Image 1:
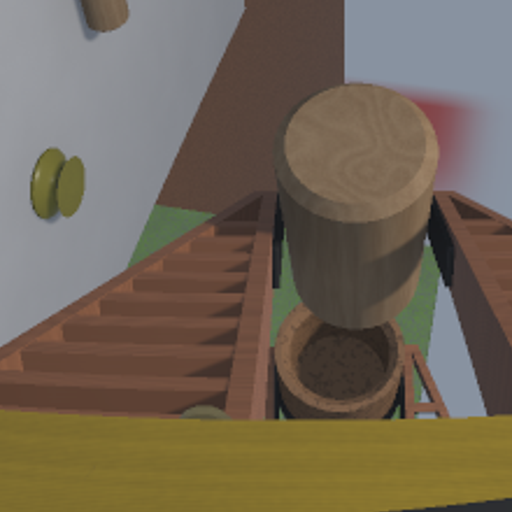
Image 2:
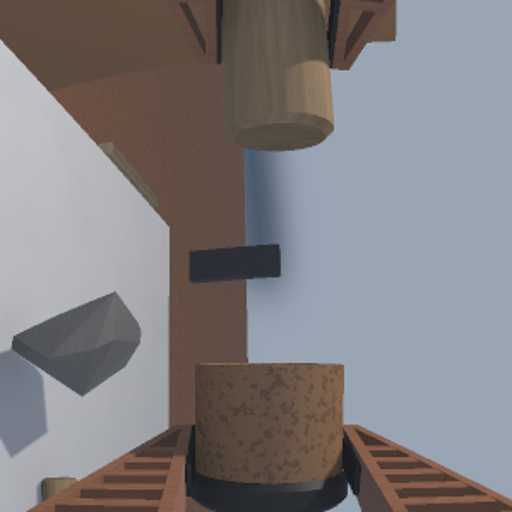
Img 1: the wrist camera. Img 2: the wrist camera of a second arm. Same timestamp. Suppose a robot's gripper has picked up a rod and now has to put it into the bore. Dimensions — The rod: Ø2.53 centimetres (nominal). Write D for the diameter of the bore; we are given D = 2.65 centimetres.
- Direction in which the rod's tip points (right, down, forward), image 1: [0.04, 0.51, 0.86]
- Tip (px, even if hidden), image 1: [356, 273]
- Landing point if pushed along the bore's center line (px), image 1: [349, 362]
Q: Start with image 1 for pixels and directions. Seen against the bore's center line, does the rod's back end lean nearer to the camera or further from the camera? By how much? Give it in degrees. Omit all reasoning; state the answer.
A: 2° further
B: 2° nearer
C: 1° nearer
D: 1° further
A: B
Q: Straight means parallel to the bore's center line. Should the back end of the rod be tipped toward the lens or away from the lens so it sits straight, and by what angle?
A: Away from the lens, 2°
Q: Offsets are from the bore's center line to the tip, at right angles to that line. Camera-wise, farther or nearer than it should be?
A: Nearer
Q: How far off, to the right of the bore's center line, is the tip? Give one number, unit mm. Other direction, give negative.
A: 2.7
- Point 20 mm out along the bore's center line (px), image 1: [341, 320]
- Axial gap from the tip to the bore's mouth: 52.7 mm
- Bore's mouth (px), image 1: [339, 349]
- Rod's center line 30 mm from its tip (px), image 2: [273, 27]
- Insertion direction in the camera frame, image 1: [0.00, 0.55, 0.84]
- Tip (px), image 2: [279, 138]
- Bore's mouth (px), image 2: [269, 363]
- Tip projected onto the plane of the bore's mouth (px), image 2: [281, 364]
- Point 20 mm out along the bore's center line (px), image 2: [269, 277]
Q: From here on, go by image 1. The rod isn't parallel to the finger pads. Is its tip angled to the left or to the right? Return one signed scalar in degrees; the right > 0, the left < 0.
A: 3
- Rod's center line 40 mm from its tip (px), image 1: [355, 171]
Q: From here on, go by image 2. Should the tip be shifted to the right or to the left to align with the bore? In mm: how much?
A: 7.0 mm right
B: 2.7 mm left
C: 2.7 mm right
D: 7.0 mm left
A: B
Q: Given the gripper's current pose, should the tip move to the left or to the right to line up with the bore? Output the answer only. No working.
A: Left
